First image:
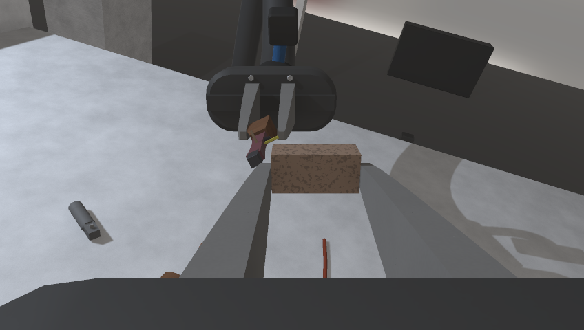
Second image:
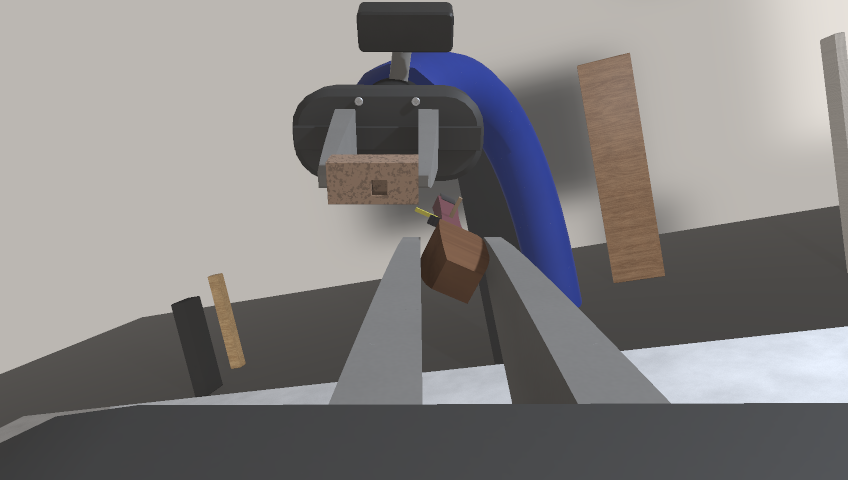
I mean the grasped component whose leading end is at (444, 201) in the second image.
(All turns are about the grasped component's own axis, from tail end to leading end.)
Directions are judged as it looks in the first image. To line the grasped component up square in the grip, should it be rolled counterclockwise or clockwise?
clockwise
